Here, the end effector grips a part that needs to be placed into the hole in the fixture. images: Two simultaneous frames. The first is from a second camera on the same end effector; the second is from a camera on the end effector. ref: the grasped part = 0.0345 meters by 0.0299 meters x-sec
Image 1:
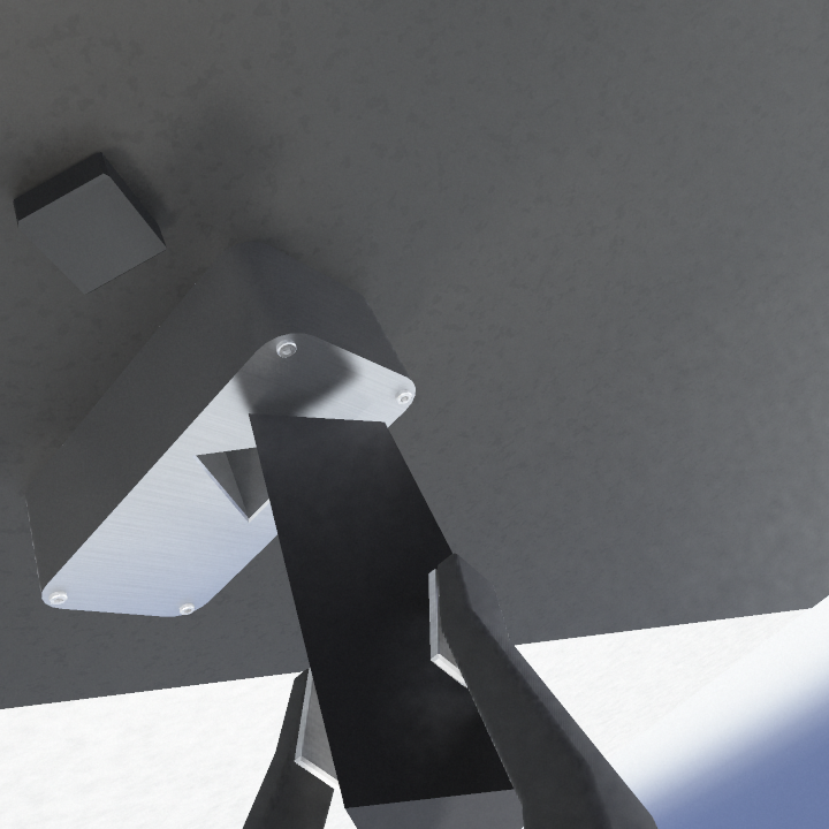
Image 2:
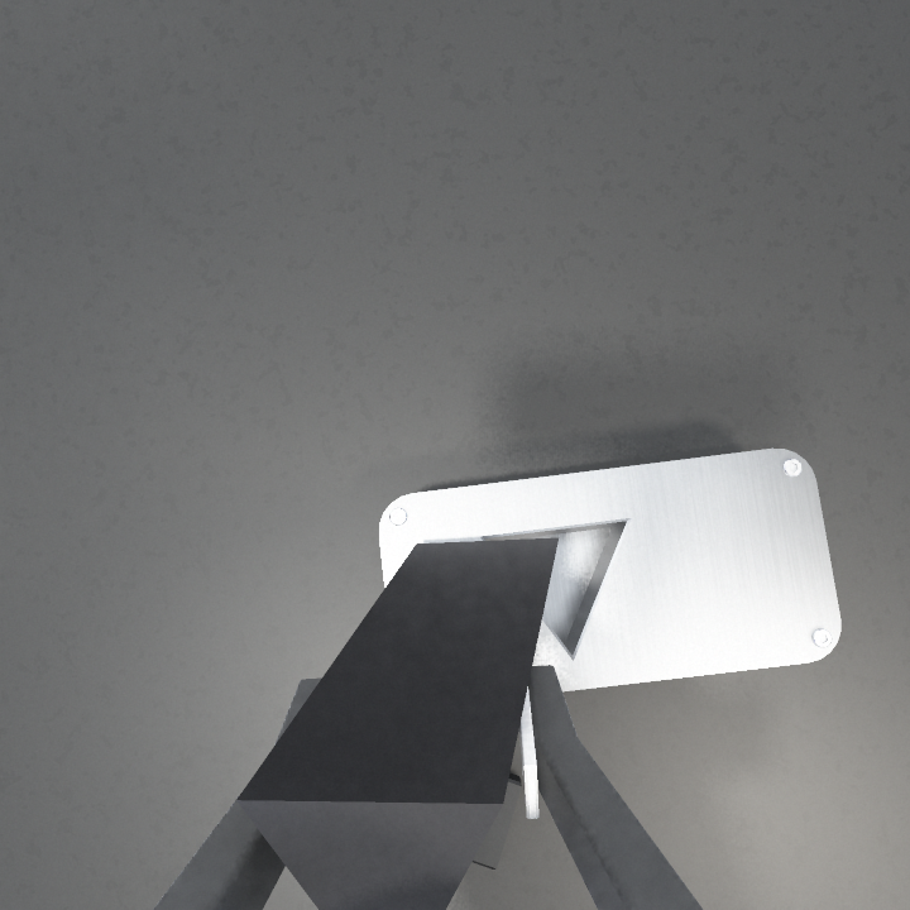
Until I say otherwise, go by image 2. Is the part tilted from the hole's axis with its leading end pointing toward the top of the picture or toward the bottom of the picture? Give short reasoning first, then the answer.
Leading end at [490, 580]
50 mm back along its center line: [454, 672]
If it were straight, that would be at [487, 582]
The difference has a component of 91.2 px toward the bottom of the picture
At about 5.44 px/mm, that's 91.2 / 5.44 = 16.8 mm
Its tail end leans asin(16.8 / 50) = 20° that way, so its leading end points toward the top of the picture
Answer: up
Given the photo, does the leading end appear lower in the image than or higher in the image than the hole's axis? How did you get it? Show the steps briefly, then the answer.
Leading end at [490, 580], hole at [561, 571]
Gap along the axis ≈ 7.6 mm
Pushed straight in, it lands at [490, 580]
Its miss has a component of 8.8 px toward the bottom of the picture
Scale that way ≈ 4.06 px/mm
Offset = 8.8 / 4.06 = 2.2 mm
Answer: lower
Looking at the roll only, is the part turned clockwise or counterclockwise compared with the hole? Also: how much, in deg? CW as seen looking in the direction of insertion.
clockwise, 3 degrees
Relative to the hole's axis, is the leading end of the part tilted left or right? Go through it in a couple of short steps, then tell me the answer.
Leading end at [490, 580]
50 mm back along its center line: [454, 672]
If it were straight, that would be at [487, 582]
The difference has a component of 34.3 px left
At about 5.35 px/mm, that's 34.3 / 5.35 = 6.4 mm
Its tail end leans asin(6.4 / 50) = 7° that way, so its leading end points right
Answer: right
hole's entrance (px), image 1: [260, 473]
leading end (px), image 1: [311, 452]
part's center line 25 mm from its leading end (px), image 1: [331, 509]
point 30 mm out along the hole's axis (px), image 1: [295, 566]
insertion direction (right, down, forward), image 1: [-0.40, -0.72, 0.57]
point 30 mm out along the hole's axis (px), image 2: [570, 570]
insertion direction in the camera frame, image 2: [0.05, 0.13, 0.99]
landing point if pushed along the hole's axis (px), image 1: [302, 430]
